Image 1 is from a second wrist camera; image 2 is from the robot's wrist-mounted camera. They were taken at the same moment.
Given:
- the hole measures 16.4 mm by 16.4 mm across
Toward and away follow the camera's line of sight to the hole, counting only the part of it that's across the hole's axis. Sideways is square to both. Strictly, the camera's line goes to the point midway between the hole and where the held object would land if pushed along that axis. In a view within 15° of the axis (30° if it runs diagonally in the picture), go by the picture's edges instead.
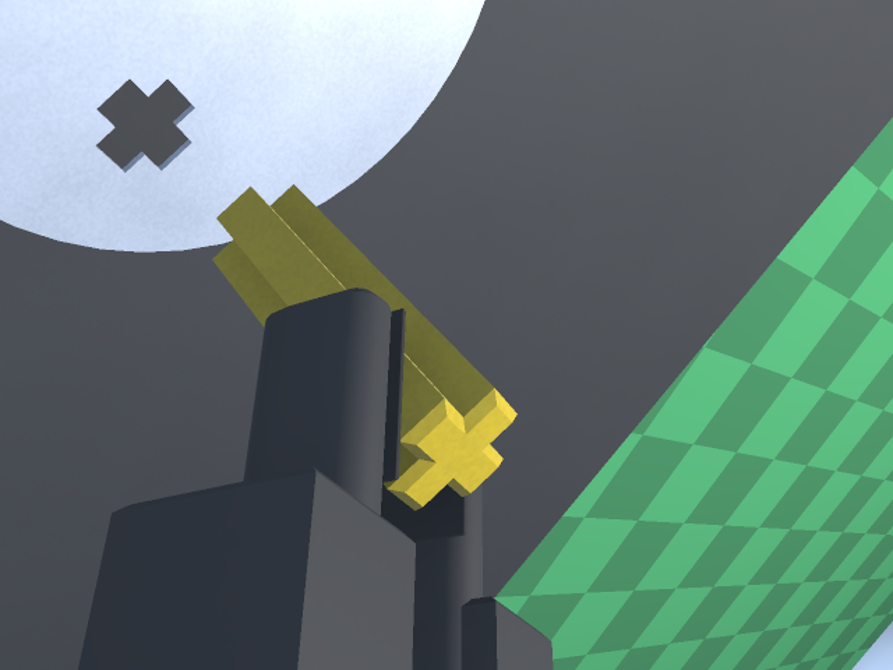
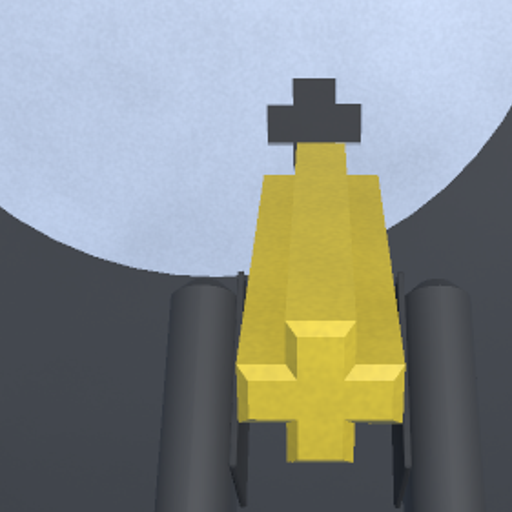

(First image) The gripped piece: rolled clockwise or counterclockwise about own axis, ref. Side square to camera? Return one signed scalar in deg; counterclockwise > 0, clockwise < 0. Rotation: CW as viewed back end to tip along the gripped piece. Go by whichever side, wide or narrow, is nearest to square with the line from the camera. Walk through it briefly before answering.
Across its tip, its midline runs from (228, 262) to (297, 199)
Square to the camera, that would run from (227, 261) to (298, 201)
So it's rolled about 3° counterclockwise
Answer: 3
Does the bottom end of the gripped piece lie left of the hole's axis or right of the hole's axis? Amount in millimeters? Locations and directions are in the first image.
right, 2.6 mm
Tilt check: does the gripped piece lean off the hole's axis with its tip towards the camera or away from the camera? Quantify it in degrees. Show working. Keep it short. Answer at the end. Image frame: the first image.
If it were straight, the gripped piece would be seen about 39° from end-on
It's seen about 37° from end-on
Its back end leans 39 - 37 = 2° towards the camera, so its tip points away from the camera
Answer: away, 2°
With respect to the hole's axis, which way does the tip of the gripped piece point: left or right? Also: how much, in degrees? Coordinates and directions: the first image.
right, 1°
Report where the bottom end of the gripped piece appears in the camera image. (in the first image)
(263, 231)
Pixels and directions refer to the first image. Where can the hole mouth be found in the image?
(146, 126)
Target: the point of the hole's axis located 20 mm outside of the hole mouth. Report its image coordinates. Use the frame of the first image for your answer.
(192, 178)
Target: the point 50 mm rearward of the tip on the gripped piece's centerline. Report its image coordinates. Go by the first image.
(451, 447)
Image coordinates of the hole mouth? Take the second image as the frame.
(314, 125)
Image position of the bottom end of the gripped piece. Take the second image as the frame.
(320, 194)
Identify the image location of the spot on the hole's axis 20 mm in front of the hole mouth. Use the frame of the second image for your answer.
(317, 162)
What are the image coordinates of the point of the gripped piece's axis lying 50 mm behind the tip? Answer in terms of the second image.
(320, 391)
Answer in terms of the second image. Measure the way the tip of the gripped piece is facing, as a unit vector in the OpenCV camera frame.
[0.01, -0.44, 0.90]
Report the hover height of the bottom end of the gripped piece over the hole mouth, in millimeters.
41.3 mm
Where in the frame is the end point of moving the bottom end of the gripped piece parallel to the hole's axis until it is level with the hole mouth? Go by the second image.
(312, 110)
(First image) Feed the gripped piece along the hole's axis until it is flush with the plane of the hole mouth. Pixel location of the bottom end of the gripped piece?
(156, 115)
